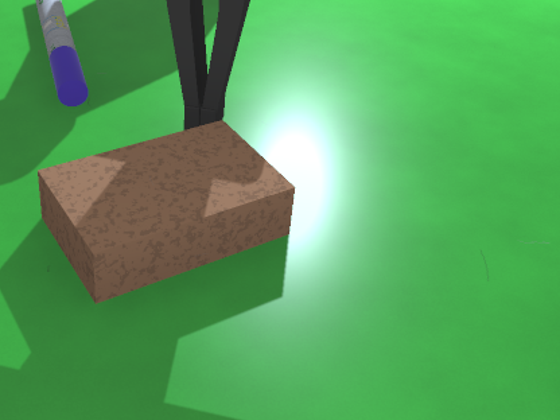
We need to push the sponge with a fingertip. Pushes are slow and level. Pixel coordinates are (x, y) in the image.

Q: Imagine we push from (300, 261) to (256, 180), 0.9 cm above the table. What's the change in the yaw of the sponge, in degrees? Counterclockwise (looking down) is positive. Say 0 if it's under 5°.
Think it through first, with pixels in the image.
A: In the image, it goes mostly up.
The center of mass is at (165, 202). Projected to the push's height, it's at (165, 209).
The push's line passes right of the center of mass.
Pushing up, right of the center of mass, turns it counterclockwise.
Answer: 33
